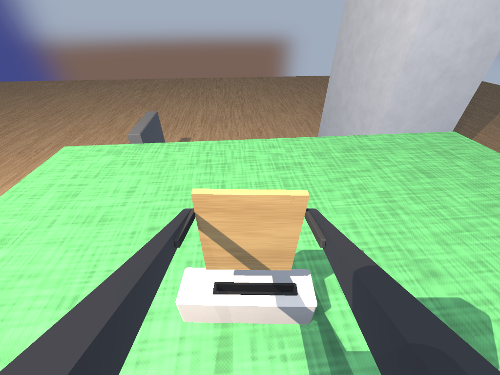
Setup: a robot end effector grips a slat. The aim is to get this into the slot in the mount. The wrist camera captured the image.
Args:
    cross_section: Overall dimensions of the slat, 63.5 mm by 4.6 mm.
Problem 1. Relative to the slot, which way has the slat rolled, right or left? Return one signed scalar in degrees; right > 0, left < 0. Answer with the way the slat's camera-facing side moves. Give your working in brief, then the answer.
Across its bottom, its midline runs from (206, 266) to (290, 267)
Matched to the slot, that would run from (206, 266) to (290, 268)
So it's rolled about 1° right
=> 1

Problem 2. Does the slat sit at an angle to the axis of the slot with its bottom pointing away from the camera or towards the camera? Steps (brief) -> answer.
If it were straight, the slat would be seen about 33° from end-on
It's seen about 31° from end-on
Its upper end leans 33 - 31 = 2° towards the camera, so its bottom points away from the camera
=> away

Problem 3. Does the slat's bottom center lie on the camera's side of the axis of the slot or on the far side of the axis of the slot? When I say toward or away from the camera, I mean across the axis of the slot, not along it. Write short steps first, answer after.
Bottom at (248, 267), slot at (255, 288)
Gap along the axis ≈ 26.4 mm
Pushed straight in, it lands at (248, 285)
Its miss has a component of 2.5 px away from the camera
Scale that way ≈ 1.17 px/mm
Offset = 2.5 / 1.17 = 2.1 mm
=> far side

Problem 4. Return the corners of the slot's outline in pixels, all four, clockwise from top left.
(216, 284), (294, 285), (295, 292), (215, 291)

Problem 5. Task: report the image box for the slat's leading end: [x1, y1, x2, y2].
[206, 264, 291, 270]

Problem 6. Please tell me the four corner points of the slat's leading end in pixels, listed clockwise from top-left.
(207, 264), (290, 264), (291, 270), (206, 269)

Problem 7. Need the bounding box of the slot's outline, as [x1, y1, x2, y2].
[215, 284, 295, 292]

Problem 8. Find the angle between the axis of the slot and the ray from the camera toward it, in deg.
28

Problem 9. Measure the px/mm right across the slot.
1.2

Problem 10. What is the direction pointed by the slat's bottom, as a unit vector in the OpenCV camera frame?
[-0.02, 0.78, 0.63]

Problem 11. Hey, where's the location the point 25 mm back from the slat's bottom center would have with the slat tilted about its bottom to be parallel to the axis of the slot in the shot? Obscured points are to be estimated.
(248, 246)

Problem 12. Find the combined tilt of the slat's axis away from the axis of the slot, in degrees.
2
